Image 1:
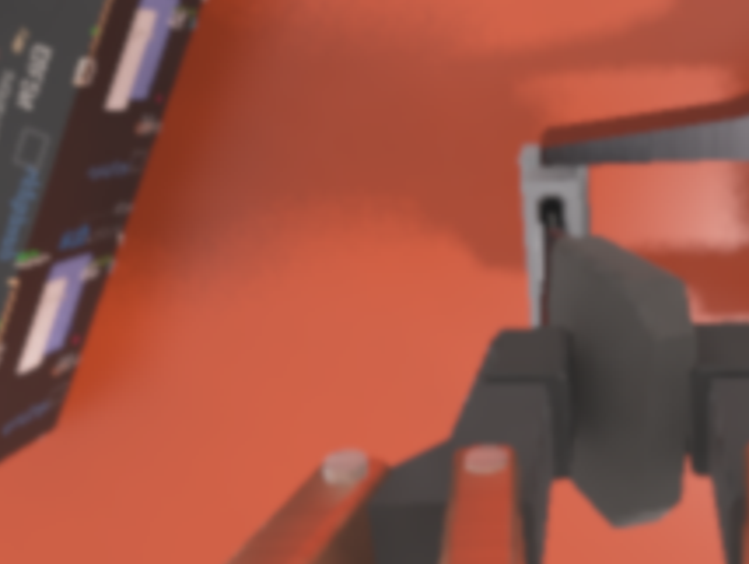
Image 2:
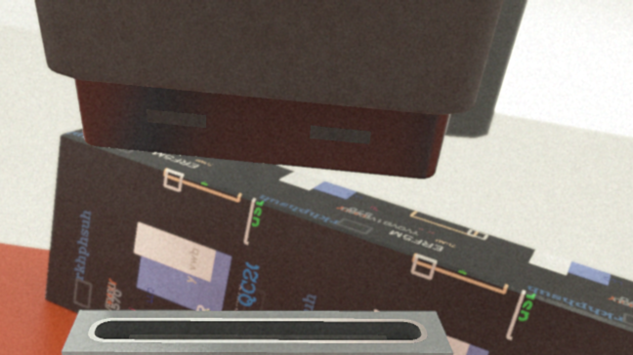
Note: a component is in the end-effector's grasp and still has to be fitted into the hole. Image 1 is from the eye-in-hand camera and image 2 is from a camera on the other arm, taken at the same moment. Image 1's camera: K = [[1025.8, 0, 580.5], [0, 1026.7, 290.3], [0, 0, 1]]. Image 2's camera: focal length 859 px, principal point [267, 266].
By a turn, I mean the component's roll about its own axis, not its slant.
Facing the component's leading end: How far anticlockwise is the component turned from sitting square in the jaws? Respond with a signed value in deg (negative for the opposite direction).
6
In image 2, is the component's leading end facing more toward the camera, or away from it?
away
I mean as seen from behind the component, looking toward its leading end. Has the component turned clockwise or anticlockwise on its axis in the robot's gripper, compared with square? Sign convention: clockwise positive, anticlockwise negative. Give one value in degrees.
6
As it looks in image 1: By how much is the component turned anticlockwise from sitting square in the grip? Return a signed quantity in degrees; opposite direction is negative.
-6
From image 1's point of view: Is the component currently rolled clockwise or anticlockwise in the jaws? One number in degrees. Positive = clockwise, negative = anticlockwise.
6
